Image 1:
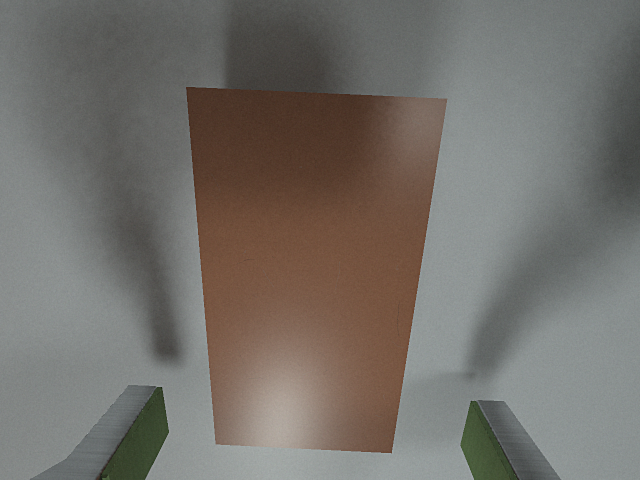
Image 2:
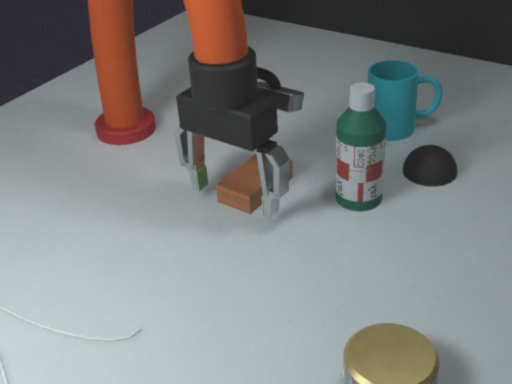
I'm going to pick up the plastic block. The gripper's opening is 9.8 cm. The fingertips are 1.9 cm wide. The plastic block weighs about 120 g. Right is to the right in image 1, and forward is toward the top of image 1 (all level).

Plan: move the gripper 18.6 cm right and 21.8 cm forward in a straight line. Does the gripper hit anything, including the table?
Yes.
